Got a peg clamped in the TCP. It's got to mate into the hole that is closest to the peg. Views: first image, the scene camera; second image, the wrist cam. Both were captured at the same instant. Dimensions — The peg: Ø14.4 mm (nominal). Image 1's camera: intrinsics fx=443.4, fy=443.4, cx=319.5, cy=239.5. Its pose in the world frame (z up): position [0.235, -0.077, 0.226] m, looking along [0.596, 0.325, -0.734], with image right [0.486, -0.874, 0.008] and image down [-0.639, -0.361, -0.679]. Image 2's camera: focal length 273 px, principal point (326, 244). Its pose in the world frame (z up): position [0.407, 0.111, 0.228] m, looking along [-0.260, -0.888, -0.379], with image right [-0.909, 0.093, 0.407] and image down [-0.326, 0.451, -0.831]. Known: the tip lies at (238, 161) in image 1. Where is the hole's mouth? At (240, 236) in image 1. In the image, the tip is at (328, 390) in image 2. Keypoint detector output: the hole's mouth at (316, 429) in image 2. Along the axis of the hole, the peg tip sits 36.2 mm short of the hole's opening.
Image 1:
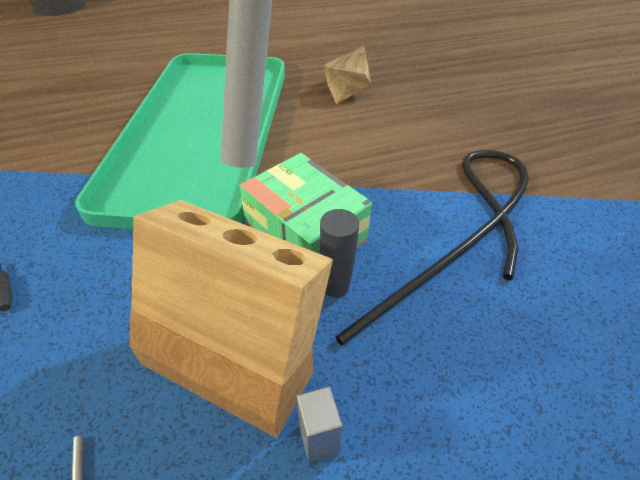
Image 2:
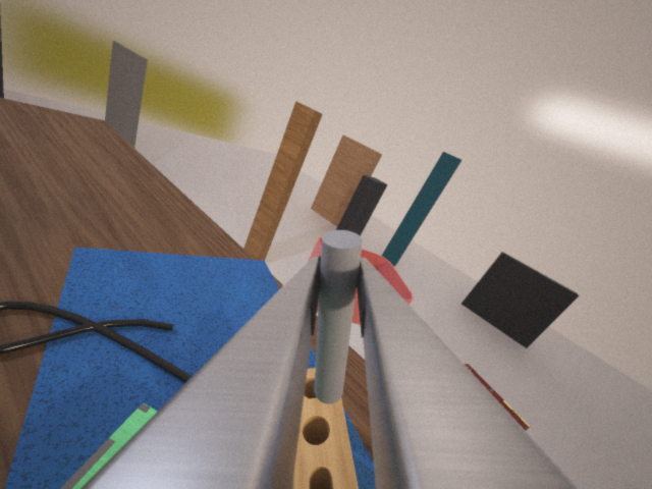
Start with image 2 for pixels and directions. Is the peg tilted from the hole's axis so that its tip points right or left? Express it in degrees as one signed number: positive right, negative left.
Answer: -3.3
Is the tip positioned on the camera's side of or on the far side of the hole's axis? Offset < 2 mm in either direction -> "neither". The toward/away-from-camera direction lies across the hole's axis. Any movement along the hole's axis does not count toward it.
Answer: neither
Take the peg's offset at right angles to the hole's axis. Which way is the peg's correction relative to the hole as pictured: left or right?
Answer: Left
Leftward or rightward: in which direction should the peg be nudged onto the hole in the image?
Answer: Leftward
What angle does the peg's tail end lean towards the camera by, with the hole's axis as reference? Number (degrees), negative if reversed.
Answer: 0.6
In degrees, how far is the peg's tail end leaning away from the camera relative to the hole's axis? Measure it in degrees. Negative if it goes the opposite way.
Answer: -0.6
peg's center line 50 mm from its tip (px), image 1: (248, 26)
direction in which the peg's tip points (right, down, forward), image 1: [-0.16, 0.87, 0.46]
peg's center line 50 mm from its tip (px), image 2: (335, 314)
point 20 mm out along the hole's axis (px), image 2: (315, 408)
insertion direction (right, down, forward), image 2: [0.01, 0.88, 0.47]
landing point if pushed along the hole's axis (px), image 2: (328, 430)
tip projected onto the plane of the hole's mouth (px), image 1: (228, 240)
